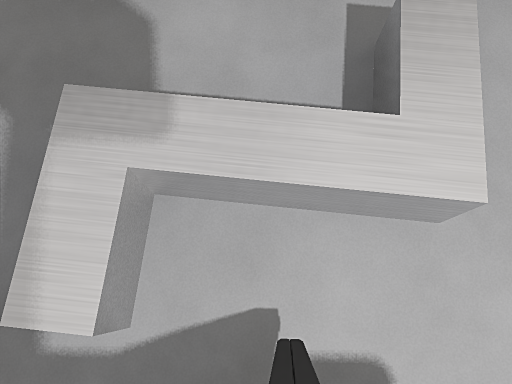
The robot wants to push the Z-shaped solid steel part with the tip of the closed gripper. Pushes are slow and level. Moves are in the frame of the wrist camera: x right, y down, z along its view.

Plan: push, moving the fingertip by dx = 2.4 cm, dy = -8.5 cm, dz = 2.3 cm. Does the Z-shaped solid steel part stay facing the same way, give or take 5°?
No.
